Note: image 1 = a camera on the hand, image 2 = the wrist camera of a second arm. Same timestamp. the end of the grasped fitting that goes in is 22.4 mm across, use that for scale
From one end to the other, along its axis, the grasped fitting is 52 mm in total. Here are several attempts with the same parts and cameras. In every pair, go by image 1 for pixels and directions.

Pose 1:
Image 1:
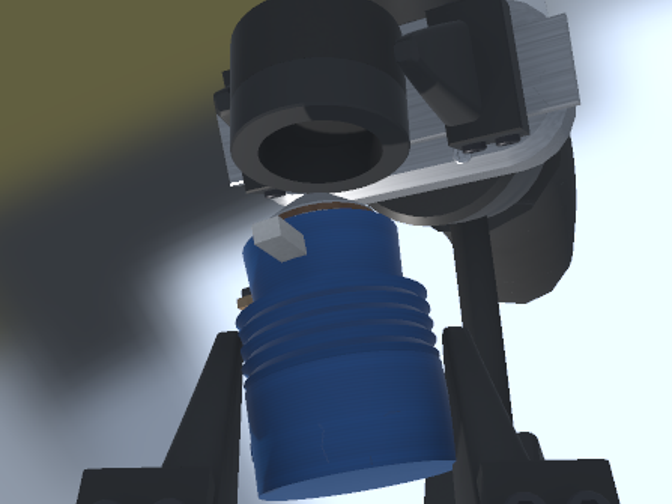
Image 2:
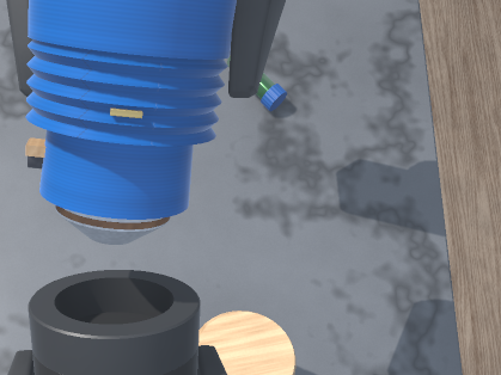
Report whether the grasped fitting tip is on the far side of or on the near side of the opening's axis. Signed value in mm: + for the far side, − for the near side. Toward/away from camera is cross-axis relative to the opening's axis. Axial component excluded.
-2.9
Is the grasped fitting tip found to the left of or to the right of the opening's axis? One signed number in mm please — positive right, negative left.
-1.6

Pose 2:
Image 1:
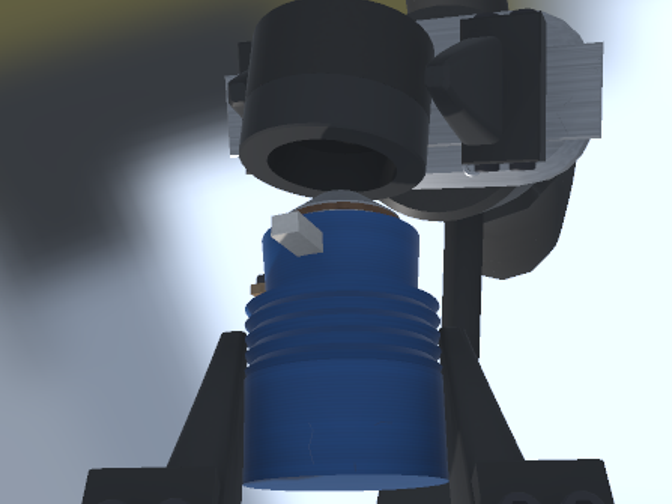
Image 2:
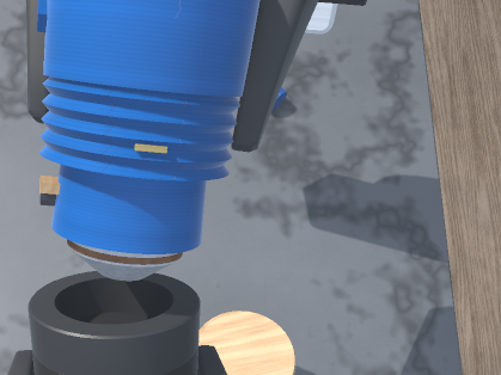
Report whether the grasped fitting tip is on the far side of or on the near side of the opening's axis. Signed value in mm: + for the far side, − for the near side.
0.6
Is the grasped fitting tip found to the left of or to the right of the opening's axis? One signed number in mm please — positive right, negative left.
2.1

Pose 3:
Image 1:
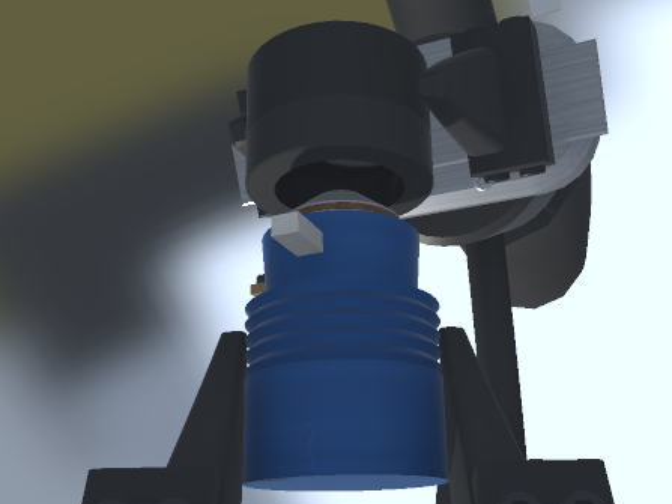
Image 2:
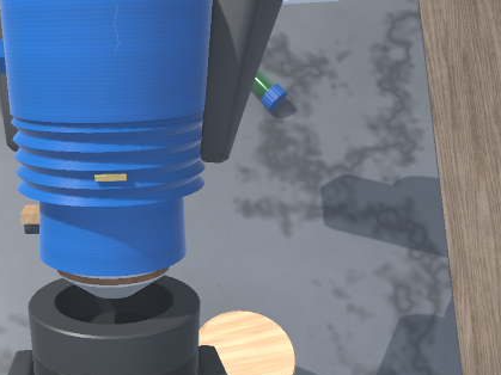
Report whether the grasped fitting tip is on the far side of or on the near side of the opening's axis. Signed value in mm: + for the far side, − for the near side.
0.0
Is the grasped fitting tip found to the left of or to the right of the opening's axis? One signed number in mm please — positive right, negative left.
0.0

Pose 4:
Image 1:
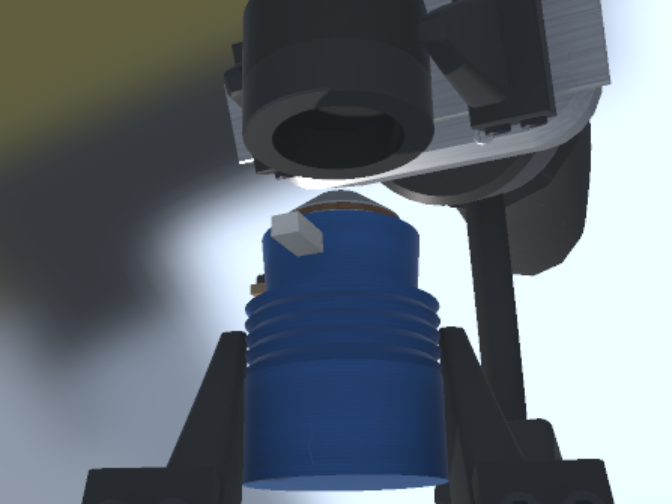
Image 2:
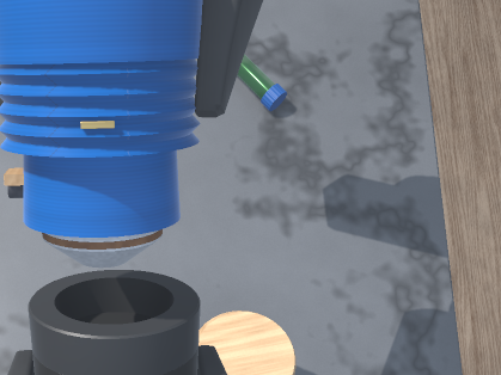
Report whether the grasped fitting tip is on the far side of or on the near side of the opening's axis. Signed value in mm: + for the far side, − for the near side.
4.7
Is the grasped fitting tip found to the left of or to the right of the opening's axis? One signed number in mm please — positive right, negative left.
-0.1

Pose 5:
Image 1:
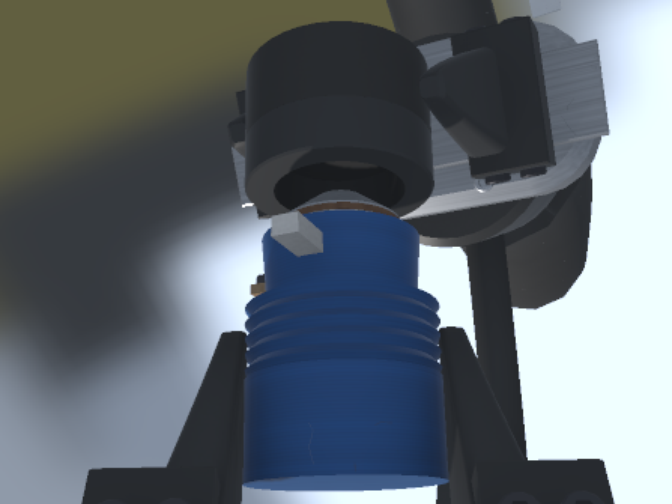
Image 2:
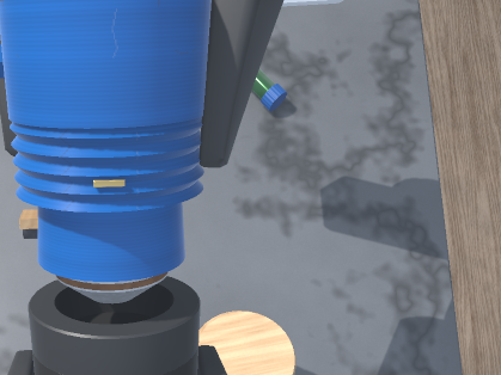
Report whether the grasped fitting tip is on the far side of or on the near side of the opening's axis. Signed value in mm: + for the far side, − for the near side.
0.8
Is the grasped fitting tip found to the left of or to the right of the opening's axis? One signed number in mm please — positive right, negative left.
0.0

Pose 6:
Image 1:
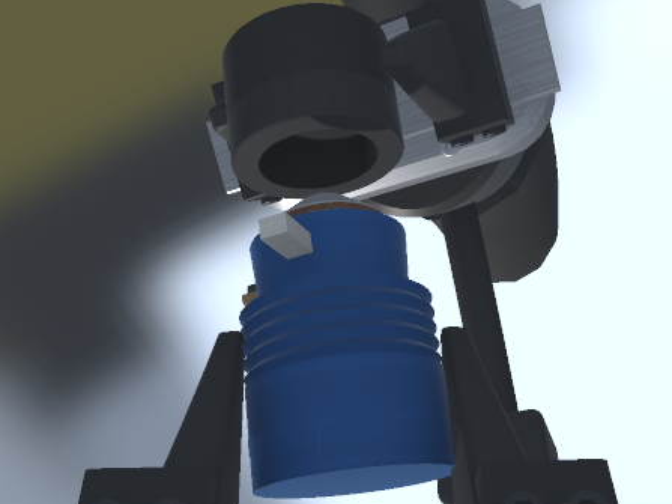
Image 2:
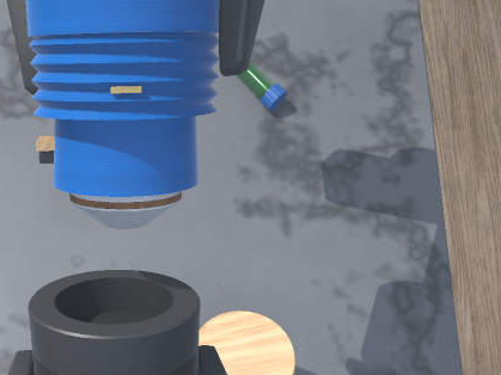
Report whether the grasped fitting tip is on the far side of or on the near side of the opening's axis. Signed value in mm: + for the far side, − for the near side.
-8.3
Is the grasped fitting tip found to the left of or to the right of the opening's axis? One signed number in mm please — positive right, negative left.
-0.1
